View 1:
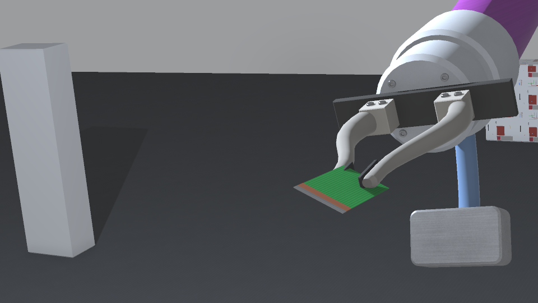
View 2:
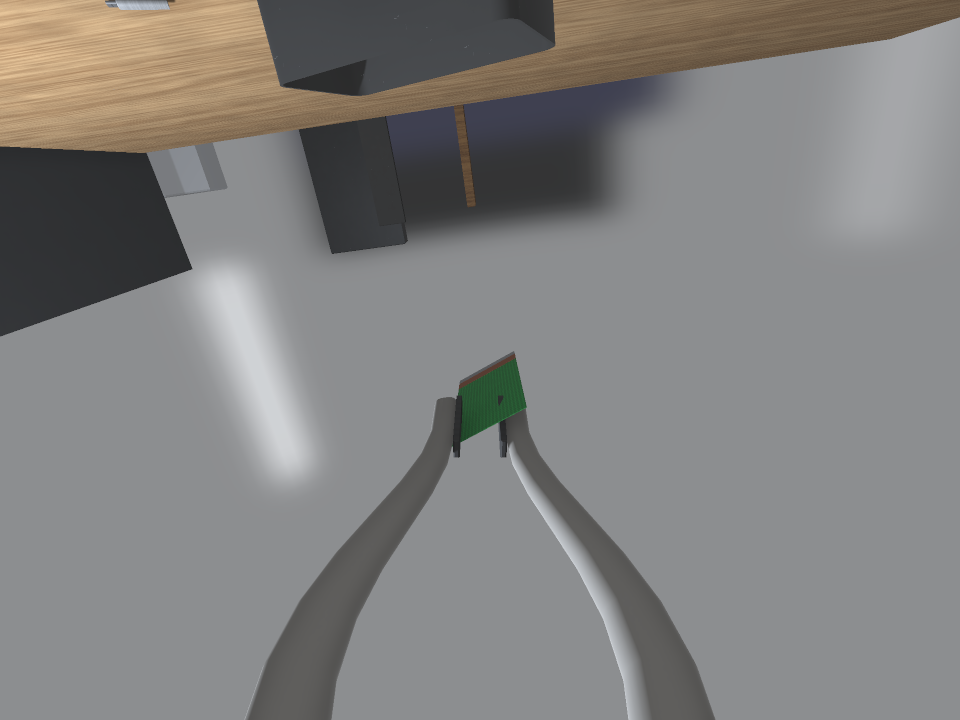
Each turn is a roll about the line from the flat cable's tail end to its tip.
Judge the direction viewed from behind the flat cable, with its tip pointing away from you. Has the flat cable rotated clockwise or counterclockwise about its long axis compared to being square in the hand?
counterclockwise
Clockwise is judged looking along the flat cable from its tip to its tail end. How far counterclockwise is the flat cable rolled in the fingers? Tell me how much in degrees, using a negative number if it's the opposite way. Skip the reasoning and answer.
-31
